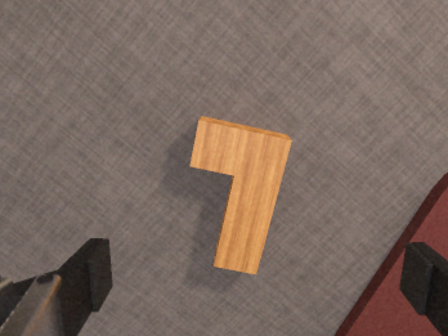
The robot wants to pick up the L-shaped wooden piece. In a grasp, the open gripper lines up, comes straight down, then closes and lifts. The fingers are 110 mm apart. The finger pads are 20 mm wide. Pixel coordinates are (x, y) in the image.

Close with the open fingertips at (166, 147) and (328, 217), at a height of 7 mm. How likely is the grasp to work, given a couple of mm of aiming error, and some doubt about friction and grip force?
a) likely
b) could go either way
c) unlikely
a
